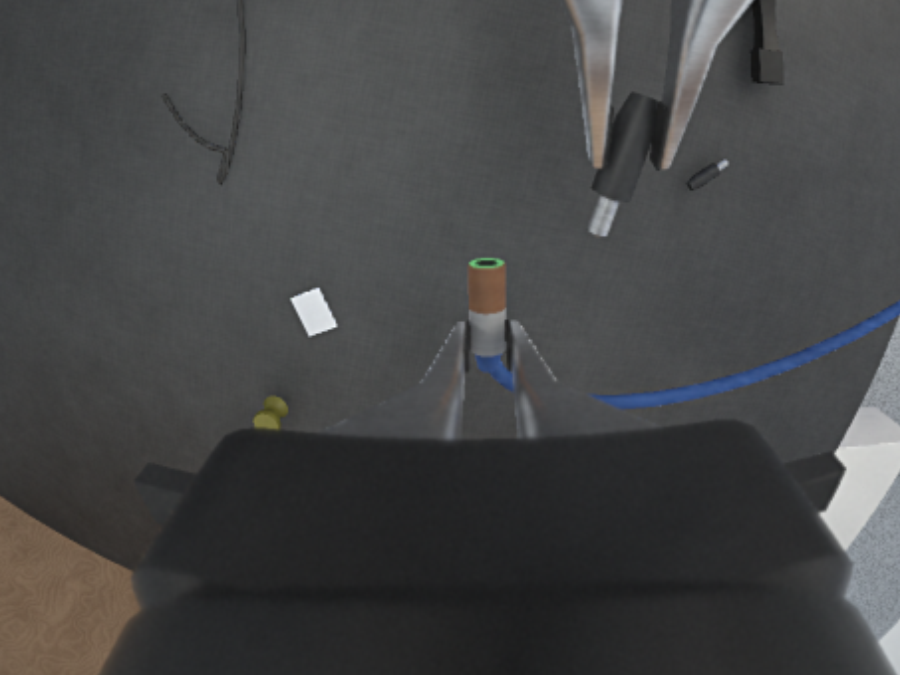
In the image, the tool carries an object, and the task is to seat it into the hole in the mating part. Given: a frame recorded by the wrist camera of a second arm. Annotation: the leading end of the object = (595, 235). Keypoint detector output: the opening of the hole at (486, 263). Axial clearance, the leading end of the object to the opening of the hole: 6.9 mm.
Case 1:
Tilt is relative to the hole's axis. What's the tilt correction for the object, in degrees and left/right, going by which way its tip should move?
18° right
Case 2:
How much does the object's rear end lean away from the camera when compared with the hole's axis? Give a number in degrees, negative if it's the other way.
-4
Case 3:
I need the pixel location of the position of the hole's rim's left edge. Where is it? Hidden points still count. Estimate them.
(475, 262)
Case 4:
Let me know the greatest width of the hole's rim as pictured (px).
23 px
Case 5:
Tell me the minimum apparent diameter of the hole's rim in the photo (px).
7 px
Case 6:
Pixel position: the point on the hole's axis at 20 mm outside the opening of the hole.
(485, 184)
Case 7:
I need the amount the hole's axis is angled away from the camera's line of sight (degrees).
74°
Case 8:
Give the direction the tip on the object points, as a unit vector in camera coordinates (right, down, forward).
[-0.28, 0.91, 0.29]
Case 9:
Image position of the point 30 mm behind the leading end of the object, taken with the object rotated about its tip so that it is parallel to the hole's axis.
(597, 115)
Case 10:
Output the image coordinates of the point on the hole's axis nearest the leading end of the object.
(486, 236)
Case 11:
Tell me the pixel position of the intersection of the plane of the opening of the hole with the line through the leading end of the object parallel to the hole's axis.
(594, 261)
